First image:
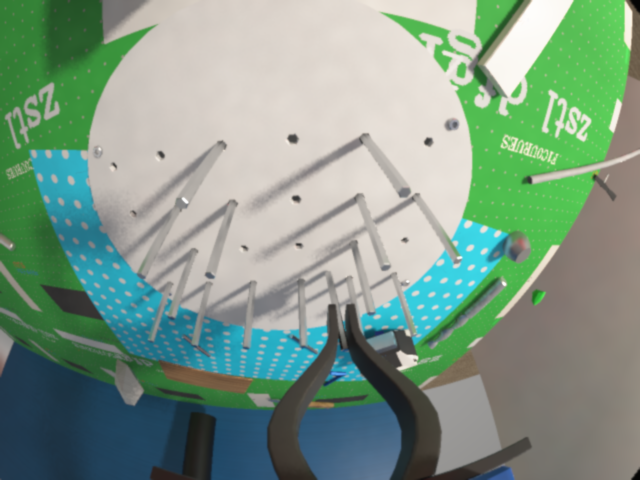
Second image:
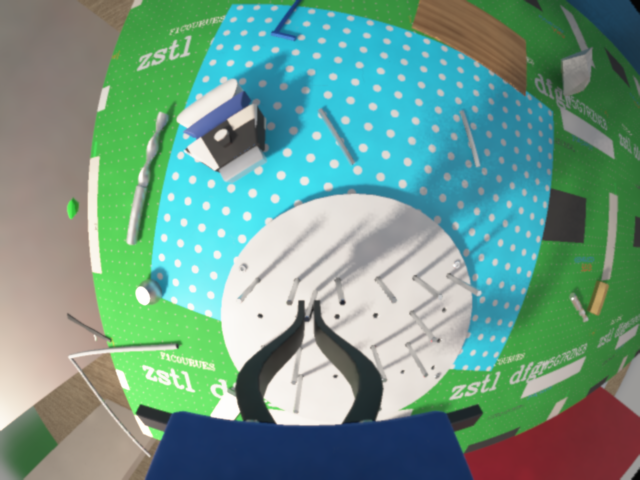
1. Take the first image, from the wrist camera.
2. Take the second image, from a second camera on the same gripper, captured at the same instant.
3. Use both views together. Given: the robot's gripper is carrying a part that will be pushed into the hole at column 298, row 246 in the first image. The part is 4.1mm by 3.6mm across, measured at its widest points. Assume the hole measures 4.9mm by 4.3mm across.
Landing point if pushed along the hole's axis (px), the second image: (315, 291)
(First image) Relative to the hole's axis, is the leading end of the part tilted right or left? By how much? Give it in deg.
3.6 deg left
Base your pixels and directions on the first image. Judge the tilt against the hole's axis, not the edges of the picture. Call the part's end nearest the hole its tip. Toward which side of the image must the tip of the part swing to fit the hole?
Right
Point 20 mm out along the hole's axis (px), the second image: (339, 328)
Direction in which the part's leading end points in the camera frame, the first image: [-0.11, -0.67, 0.73]
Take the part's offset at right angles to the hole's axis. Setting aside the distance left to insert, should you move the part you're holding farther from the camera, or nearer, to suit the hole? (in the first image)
Nearer
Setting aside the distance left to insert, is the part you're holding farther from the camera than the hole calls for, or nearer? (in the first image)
Farther
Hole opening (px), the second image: (337, 316)
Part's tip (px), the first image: (328, 272)
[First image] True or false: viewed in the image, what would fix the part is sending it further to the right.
False
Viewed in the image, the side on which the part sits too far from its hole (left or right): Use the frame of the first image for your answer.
Right
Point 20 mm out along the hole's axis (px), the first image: (299, 275)
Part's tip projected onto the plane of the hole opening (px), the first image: (328, 270)
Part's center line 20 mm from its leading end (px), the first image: (334, 301)
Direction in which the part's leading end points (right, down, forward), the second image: [0.11, -0.11, 0.99]
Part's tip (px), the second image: (315, 292)
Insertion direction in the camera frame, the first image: [-0.05, -0.66, 0.75]
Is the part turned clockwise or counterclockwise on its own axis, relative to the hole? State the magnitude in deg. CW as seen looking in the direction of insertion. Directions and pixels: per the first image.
Hard to tell from this view: somewhere between 37.0 deg clockwise and 3.0 deg counterclockwise. I'd look again from closer, or from another side.
